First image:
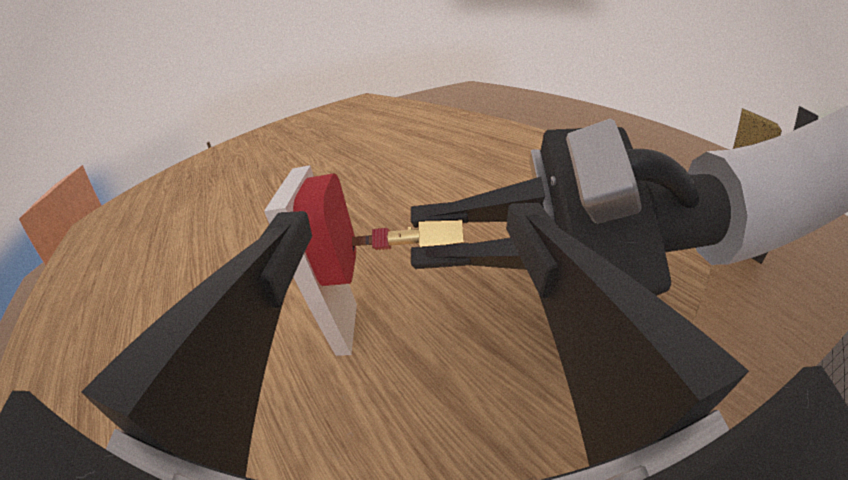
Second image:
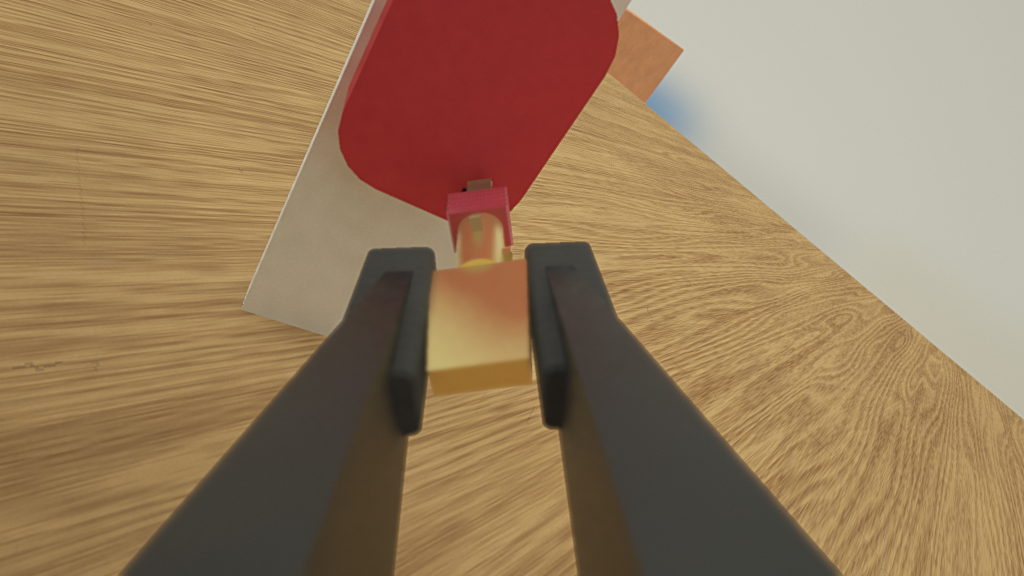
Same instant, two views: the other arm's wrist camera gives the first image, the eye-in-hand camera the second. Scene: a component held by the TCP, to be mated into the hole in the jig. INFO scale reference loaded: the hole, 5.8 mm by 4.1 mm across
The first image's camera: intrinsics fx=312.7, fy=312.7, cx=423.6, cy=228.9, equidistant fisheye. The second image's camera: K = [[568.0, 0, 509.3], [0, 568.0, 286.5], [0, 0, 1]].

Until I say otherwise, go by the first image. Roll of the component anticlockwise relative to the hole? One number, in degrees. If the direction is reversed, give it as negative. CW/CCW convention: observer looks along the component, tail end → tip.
38

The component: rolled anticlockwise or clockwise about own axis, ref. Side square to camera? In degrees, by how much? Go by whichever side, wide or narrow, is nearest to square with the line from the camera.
Unclear from this view: somewhere between 21 deg clockwise and 34 deg anticlockwise. I'd look again from closer, or from another side.

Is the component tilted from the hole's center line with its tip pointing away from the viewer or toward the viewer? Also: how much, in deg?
away, 9 deg
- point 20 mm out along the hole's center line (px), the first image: [385, 243]
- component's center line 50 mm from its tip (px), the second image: [480, 308]
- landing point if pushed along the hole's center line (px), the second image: [480, 185]
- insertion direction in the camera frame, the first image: [-0.99, 0.12, 0.01]

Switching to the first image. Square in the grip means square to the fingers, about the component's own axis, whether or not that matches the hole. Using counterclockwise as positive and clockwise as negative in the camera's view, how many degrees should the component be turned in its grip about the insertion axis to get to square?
-6°

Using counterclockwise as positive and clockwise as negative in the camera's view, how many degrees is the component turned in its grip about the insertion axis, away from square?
+6°
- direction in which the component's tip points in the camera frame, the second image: [-0.05, -0.50, 0.86]
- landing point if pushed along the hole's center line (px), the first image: [351, 241]
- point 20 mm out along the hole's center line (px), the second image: [479, 250]
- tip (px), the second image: [480, 186]
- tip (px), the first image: [352, 241]
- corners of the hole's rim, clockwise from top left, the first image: [353, 241], [354, 246], [353, 252], [352, 247]

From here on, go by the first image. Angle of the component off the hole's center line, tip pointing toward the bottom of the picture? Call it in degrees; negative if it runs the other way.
-2
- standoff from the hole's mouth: 0.6 mm

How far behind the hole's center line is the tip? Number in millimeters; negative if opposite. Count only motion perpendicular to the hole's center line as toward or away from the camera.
-2.4
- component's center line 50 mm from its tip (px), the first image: [435, 234]
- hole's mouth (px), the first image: [353, 247]

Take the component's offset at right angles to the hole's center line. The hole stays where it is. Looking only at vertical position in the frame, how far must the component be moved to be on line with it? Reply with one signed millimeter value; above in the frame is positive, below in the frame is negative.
-3.4 mm

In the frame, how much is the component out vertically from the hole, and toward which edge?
3.4 mm, toward the top edge
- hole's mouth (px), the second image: [470, 200]
